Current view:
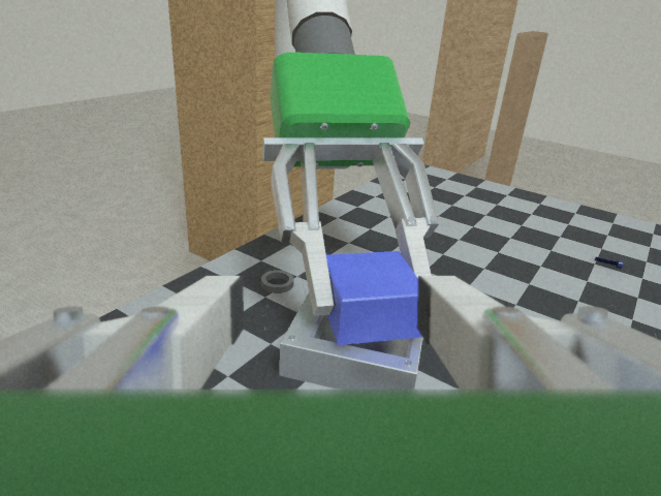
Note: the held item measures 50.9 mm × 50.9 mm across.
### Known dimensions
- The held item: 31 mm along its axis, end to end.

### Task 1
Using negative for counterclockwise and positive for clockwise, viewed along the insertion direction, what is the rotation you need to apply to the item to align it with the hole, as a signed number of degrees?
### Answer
+27°

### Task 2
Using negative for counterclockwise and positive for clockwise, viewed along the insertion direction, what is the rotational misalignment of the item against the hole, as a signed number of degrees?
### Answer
-27°
